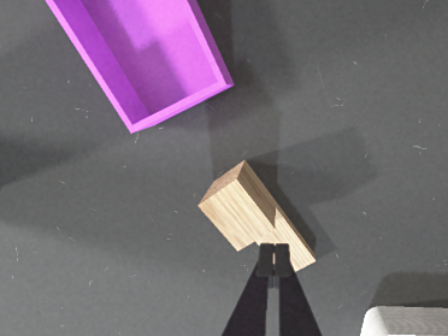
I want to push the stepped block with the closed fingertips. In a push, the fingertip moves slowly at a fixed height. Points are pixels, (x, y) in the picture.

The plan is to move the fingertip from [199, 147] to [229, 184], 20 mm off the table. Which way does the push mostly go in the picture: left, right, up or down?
down

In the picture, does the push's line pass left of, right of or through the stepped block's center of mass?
Through it

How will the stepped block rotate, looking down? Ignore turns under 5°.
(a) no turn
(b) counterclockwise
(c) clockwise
a
